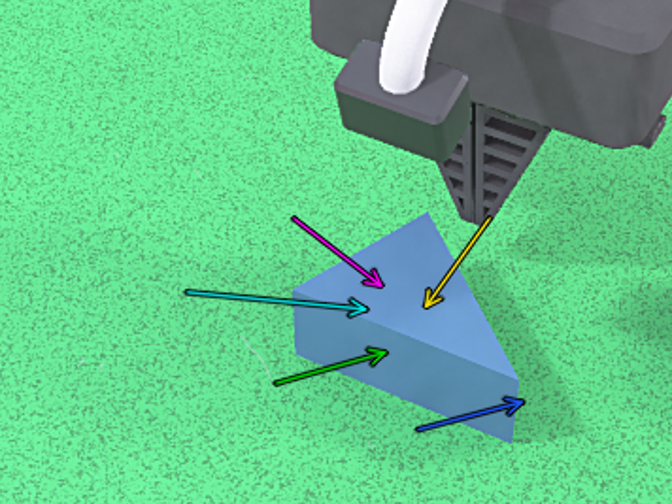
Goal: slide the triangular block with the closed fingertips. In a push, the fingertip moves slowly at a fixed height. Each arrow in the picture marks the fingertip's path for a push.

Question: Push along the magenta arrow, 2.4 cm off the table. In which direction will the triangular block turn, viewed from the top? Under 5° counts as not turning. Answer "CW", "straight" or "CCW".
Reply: straight
